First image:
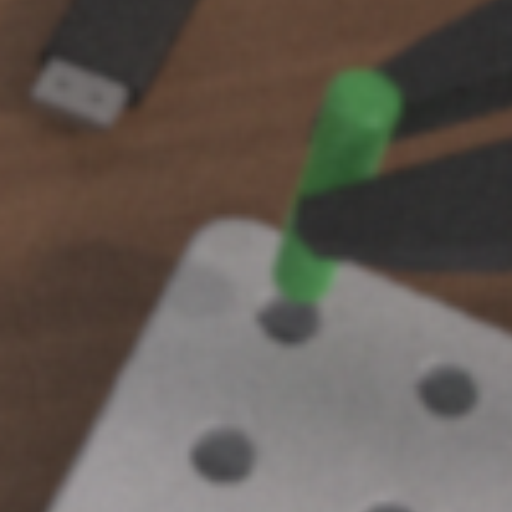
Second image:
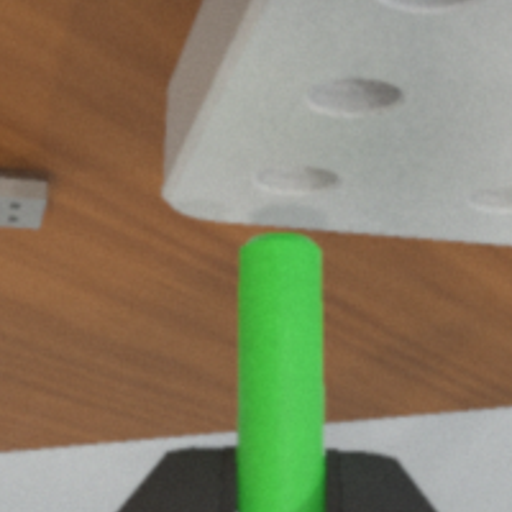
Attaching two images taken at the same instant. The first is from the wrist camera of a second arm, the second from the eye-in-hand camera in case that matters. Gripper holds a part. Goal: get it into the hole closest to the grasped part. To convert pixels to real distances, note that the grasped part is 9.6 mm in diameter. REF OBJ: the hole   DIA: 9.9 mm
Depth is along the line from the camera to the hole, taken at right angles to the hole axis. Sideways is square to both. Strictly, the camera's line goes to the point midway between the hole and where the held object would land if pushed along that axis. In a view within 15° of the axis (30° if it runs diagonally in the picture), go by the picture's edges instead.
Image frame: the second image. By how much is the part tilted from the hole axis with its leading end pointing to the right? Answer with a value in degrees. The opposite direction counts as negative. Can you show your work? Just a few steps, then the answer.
Leading end at (280, 241)
20 mm back along its center line: (280, 416)
If it were straight, that would be at (277, 416)
The difference has a component of 3.1 px to the right
At about 8.96 px/mm, that's 3.1 / 8.96 = 0.3 mm
Its tail end leans asin(0.3 / 20) = 1° that way, so its leading end points to the left
Final answer: -1
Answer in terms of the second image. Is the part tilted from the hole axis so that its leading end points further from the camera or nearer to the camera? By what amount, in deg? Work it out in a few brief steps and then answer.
Leading end at (280, 241)
20 mm back along its center line: (280, 416)
If it were straight, that would be at (277, 416)
The difference has a component of 0.1 px further from the camera
At about 1.76 px/mm, that's 0.1 / 1.76 = 0.1 mm
Its tail end leans asin(0.1 / 20) = 0° that way
Final answer: 0 deg
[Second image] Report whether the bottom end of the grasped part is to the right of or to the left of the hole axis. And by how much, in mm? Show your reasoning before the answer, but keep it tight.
Leading end at (280, 241), hole at (296, 181)
Gap along the axis ≈ 7.6 mm
Pushed straight in, it lands at (280, 180)
Its miss has a component of 15.8 px to the left
Scale that way ≈ 8.34 px/mm
Offset = 15.8 / 8.34 = 1.9 mm
Final answer: 1.9 mm left
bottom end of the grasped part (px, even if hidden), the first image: (300, 279)
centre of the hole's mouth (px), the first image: (288, 316)
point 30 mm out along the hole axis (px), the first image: (328, 203)
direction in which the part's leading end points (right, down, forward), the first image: [-0.01, 0.45, 0.89]
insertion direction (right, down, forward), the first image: [-0.02, 0.47, 0.88]
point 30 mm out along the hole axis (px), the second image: (294, 439)
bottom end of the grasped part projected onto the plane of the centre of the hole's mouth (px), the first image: (290, 306)
